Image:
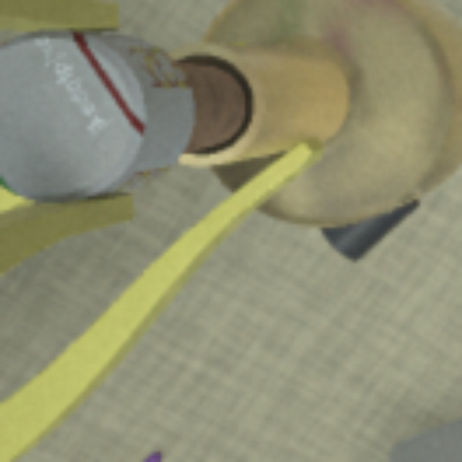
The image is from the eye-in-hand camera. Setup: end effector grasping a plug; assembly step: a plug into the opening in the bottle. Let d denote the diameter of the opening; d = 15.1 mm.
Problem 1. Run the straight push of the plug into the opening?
Yes. It's lined up and straight, so slide it straight in.
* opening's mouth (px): (201, 104)
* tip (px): (203, 106)
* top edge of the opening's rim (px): (197, 54)
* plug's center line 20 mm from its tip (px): (143, 110)
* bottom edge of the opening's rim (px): (205, 155)
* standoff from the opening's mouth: 0.2 mm
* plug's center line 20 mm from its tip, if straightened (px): (143, 110)
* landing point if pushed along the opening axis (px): (203, 106)
